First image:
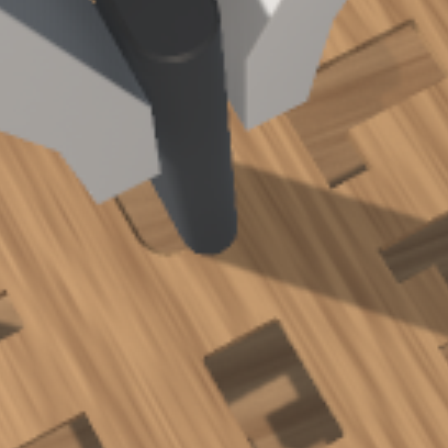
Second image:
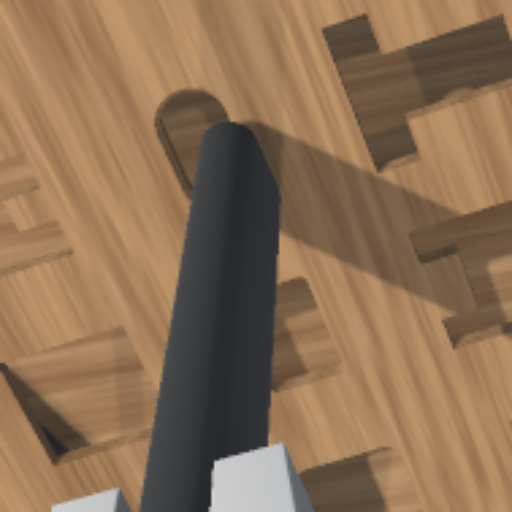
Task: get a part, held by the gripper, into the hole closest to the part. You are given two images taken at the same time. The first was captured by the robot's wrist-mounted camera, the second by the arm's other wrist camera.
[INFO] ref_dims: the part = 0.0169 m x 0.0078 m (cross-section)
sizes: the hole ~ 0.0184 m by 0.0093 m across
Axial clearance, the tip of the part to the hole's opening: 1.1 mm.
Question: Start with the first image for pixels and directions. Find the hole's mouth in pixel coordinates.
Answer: [154, 190]

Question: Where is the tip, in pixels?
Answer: [192, 198]

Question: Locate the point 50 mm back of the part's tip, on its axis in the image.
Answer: [169, 85]

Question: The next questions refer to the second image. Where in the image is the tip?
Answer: [241, 170]

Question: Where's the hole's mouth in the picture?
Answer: [206, 151]

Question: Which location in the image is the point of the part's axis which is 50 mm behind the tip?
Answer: [208, 477]

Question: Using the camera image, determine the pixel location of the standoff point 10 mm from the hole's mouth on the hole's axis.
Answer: [201, 188]

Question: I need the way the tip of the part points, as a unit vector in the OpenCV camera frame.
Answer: [0.05, -0.46, 0.89]

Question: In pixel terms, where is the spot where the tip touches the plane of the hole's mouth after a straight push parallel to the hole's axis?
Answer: [242, 166]

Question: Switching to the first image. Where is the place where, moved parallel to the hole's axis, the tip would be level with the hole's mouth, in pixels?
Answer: [192, 201]

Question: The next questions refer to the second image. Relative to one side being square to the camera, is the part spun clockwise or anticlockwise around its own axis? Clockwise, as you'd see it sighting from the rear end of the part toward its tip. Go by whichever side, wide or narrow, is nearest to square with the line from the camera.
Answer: anticlockwise

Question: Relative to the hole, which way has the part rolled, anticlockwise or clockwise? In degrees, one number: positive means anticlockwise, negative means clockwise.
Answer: -1

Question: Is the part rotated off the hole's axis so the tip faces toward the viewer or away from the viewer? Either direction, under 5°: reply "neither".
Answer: toward

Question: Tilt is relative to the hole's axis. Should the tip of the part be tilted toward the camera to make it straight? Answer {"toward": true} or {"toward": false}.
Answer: {"toward": false}

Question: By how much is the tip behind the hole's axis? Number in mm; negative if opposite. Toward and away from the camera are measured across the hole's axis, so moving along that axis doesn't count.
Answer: 1.8

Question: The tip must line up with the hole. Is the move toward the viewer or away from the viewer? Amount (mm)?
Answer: toward, 1.8 mm

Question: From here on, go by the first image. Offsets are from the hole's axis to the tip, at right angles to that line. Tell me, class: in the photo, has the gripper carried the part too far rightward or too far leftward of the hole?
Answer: It has carried it too far rightward.

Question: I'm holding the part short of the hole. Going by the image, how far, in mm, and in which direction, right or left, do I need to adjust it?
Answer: 4.9 mm, left

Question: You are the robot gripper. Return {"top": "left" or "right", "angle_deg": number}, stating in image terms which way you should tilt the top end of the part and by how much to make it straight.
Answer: {"top": "right", "angle_deg": 2}

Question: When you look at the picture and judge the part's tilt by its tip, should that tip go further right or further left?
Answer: The tip should go further left.

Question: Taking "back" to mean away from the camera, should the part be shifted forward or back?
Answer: back

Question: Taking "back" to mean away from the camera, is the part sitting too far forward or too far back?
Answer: too far forward
